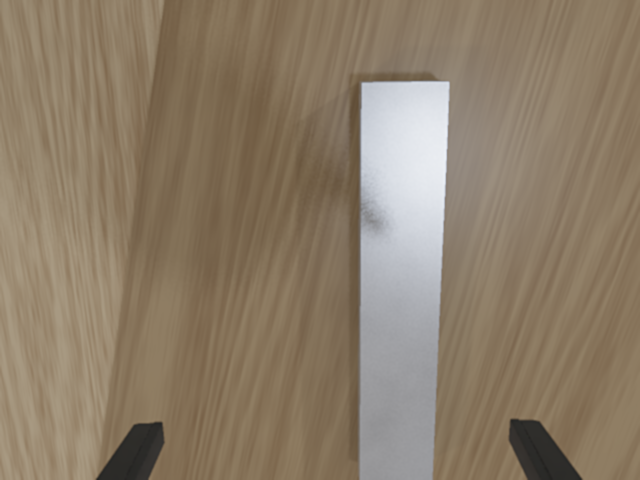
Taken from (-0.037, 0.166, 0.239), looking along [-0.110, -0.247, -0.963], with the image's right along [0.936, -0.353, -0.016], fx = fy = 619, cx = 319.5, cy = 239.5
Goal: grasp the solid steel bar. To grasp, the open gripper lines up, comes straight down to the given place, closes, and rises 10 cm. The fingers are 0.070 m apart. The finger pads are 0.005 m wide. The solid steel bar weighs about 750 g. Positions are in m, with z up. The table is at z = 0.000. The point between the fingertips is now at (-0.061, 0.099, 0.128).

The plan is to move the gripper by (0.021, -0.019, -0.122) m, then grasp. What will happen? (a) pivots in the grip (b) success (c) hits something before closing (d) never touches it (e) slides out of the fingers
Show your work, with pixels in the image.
Open fingertips: (311, 280) and (487, 277)
Their height above the table: 0.005 m
Way in: clear.
The fingers overlap it by 0.014 m from their tips.
Width at the pads: 0.029 m
Once gripped, the pads press on it head-on.
Weight: about 750 g
Center of mass: (397, 296), 0.006 m horizontally from the middle of where it's gripped
The pads can hold that.
Answer: b

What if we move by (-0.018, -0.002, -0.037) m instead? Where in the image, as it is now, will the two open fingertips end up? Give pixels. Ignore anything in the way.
(139, 380) and (403, 377)

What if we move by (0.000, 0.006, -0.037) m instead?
(191, 330) and (461, 327)
